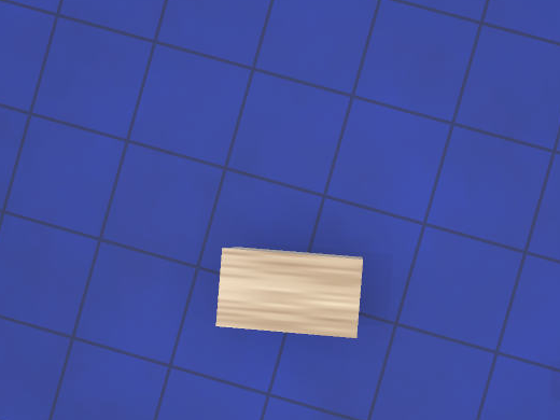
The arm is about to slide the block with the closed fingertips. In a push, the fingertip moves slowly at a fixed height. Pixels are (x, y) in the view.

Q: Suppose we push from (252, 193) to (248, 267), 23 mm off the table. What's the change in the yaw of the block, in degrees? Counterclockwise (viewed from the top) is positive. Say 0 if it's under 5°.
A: 22
